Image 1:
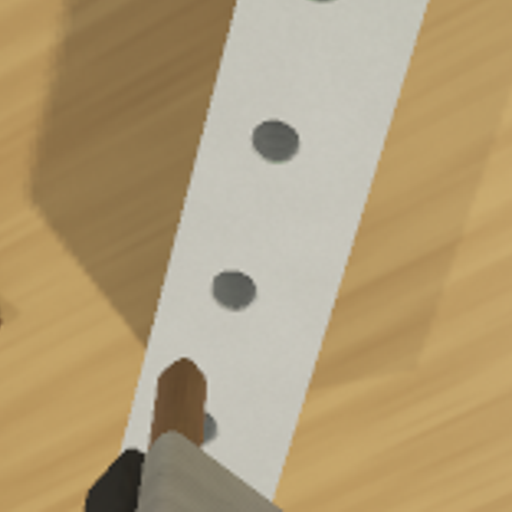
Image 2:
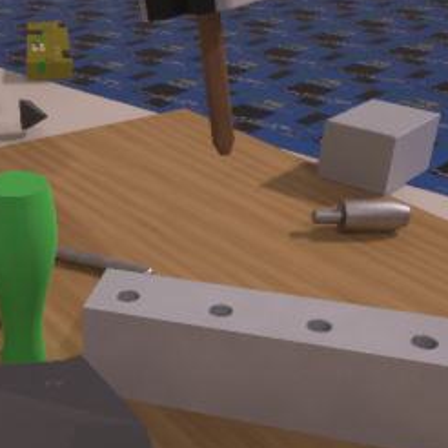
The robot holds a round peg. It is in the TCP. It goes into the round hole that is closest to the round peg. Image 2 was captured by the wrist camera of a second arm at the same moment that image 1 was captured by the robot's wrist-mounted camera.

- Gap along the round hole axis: 43.2 mm
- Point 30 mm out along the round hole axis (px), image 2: [230, 203]
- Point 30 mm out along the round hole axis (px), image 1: [234, 302]
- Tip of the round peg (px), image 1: [184, 368]
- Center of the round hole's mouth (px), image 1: [275, 141]
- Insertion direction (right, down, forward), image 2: [0.01, 0.85, 0.53]
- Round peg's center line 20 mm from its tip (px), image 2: [214, 65]
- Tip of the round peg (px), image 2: [225, 154]
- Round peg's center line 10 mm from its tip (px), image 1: [177, 427]
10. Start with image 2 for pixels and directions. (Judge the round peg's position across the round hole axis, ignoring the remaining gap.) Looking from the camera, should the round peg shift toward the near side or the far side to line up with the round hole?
Far side
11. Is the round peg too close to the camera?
Yes.
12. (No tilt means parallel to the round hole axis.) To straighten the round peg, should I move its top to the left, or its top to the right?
Top to the right
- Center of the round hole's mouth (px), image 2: [220, 310]
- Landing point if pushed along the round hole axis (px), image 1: [252, 122]
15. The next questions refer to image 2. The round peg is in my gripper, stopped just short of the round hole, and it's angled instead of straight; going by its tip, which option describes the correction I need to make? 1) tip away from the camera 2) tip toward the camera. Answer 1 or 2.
1
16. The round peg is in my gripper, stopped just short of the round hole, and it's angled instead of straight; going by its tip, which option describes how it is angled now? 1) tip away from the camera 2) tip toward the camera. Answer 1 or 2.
2
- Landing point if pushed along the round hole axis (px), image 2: [210, 315]
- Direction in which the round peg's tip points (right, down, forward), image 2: [0.19, 0.90, 0.38]
